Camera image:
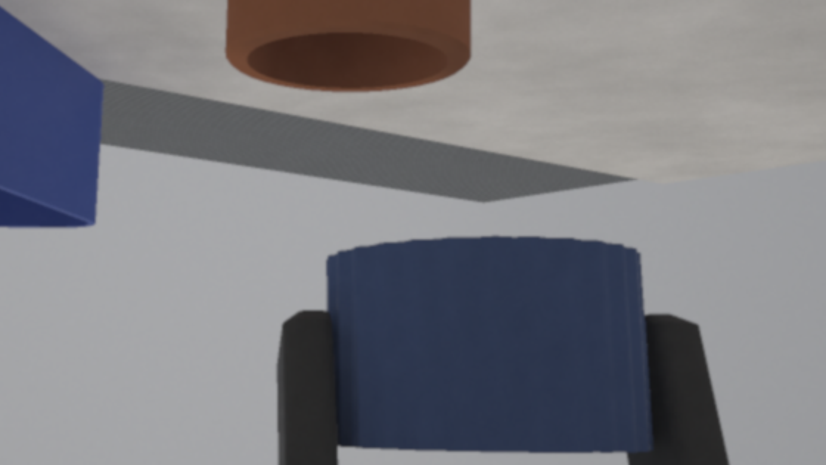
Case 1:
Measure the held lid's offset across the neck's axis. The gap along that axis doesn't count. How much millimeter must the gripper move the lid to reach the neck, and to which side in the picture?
15 mm to the left

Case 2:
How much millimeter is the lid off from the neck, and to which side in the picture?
15 mm to the right

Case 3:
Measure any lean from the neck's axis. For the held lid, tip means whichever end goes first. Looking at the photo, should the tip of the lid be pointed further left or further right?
It should be pointed further right.

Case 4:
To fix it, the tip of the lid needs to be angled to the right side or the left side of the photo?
It needs to be angled to the right side.

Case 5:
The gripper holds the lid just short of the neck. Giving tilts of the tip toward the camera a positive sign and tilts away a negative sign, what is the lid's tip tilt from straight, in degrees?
-2°
